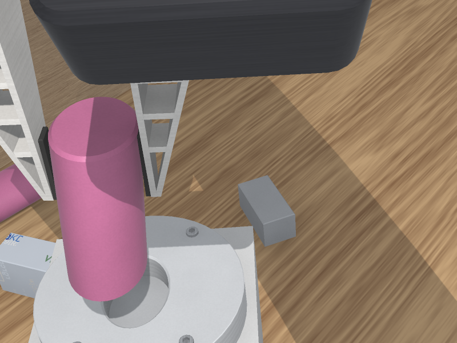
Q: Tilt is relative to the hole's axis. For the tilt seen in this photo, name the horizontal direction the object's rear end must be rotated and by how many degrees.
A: Left, 8°

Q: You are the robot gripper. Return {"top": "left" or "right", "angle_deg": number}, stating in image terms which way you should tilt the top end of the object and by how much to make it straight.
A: {"top": "left", "angle_deg": 8}

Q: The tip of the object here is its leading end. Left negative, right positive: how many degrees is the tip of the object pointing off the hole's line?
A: -8°

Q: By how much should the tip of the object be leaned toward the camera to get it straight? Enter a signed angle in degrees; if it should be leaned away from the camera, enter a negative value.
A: -3°

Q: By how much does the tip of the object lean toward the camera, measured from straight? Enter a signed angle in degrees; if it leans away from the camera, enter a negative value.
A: 3°

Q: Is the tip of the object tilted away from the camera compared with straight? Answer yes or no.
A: no

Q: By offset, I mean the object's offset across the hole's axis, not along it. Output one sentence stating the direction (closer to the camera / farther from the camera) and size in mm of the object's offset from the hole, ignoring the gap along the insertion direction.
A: The object is 29 mm closer to the camera.

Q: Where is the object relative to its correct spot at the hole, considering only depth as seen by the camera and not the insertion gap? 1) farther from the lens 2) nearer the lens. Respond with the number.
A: 2

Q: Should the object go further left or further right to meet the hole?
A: right
